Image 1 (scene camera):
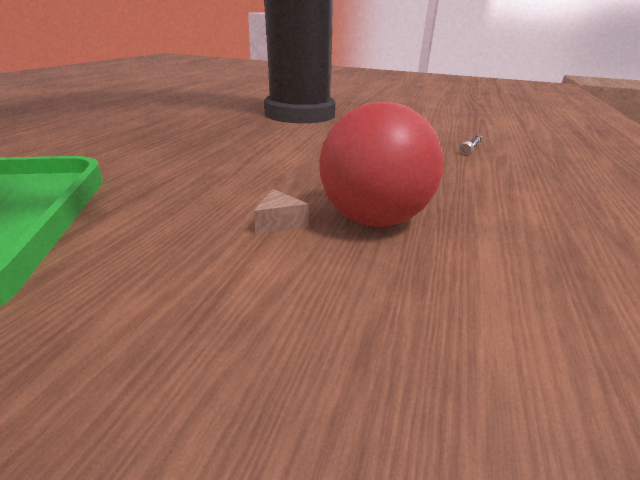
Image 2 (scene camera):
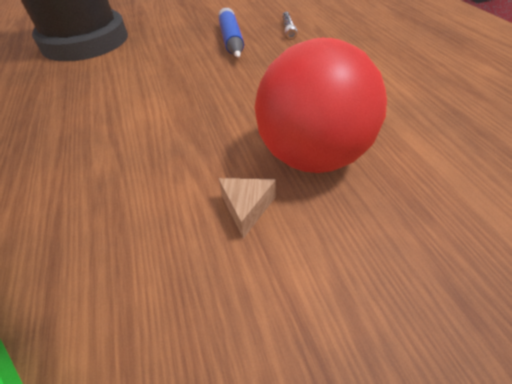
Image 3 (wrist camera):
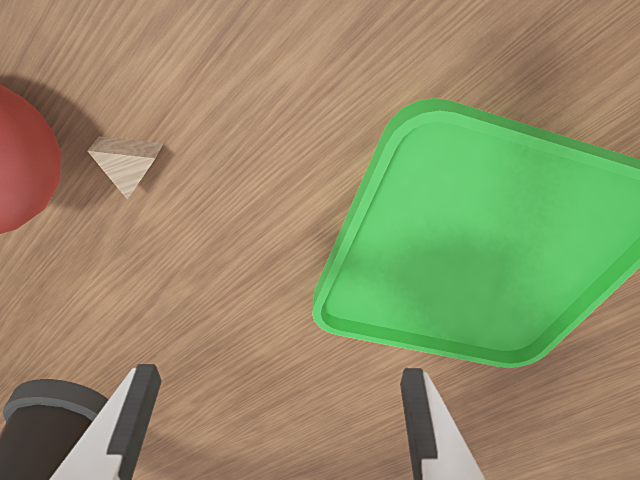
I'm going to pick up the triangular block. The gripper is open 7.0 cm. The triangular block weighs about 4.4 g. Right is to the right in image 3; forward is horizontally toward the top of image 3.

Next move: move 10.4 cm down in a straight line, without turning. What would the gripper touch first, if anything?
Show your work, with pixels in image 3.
Path of the gripper's tip: (280, 373) to (296, 177)
Height above the table: 14.2 cm to 3.8 cm
Nothing is in the way.
Answer: Nothing
